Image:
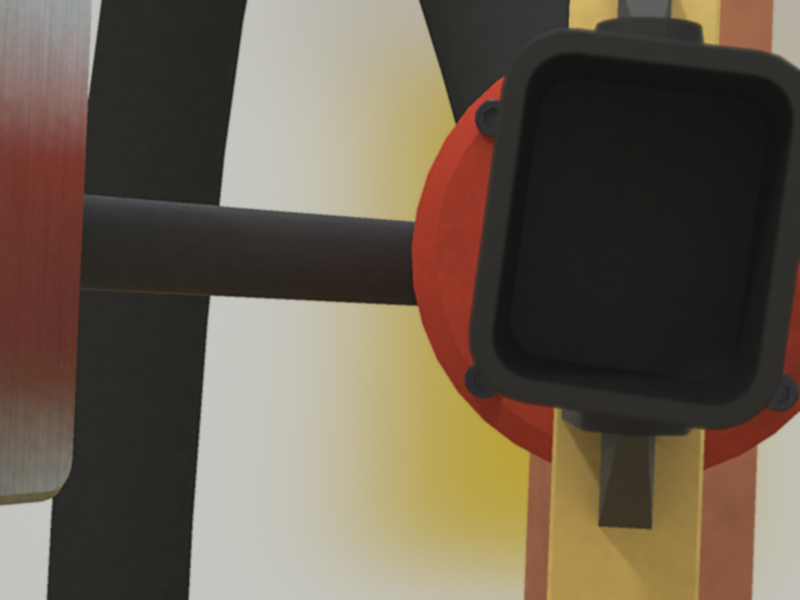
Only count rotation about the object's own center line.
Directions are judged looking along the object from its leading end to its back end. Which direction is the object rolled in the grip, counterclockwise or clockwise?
Clockwise
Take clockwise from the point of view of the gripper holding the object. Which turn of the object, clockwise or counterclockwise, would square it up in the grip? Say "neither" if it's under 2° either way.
Clockwise
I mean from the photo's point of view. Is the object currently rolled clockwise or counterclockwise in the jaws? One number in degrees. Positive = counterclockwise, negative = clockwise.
-5.8
